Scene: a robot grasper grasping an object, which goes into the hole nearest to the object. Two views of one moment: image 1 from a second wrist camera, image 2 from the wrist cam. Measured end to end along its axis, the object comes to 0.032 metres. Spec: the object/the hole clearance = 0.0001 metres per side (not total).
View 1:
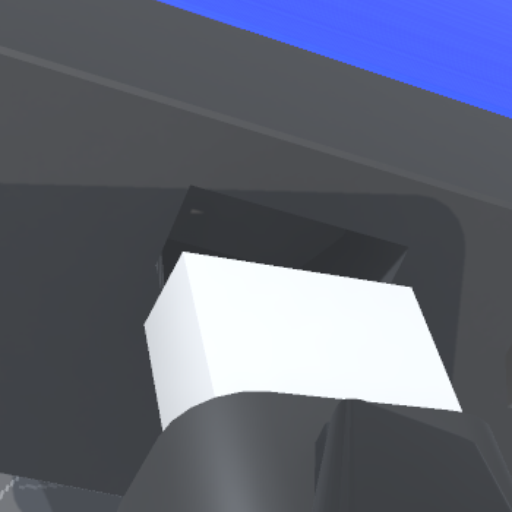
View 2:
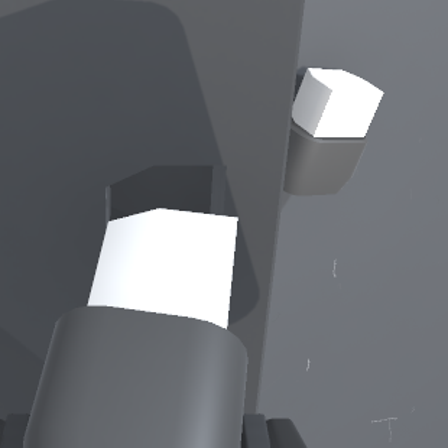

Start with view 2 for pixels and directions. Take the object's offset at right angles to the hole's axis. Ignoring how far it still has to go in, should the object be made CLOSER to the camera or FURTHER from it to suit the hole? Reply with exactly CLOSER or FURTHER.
FURTHER

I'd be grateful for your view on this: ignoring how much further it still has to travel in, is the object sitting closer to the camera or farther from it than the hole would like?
closer

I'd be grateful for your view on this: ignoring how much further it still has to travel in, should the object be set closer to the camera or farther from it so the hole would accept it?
farther

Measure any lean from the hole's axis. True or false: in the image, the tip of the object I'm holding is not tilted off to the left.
True

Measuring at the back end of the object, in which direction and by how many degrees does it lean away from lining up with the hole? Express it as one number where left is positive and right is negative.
+10°

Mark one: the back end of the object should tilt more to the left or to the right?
right

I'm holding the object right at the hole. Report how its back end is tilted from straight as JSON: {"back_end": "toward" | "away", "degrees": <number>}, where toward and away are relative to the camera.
{"back_end": "away", "degrees": 9}

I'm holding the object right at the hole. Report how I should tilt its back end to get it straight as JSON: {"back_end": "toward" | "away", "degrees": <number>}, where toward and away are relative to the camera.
{"back_end": "toward", "degrees": 9}
